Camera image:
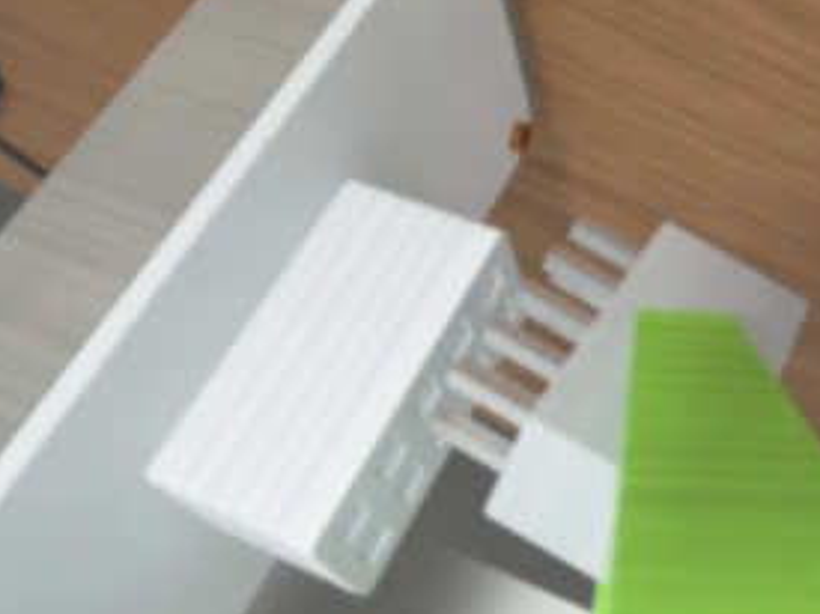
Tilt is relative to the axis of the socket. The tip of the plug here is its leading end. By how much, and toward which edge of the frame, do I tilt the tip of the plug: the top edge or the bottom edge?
9° toward the bottom edge
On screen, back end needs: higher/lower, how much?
Higher, 9°
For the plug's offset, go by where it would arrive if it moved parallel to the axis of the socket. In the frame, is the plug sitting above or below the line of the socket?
Above
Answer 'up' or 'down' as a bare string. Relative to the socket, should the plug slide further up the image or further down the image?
down
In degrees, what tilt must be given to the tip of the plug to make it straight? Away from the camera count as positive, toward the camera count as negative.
+14°
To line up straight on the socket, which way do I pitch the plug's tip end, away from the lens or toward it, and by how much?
Away from the lens, 14°
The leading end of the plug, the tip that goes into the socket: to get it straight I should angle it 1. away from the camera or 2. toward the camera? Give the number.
1
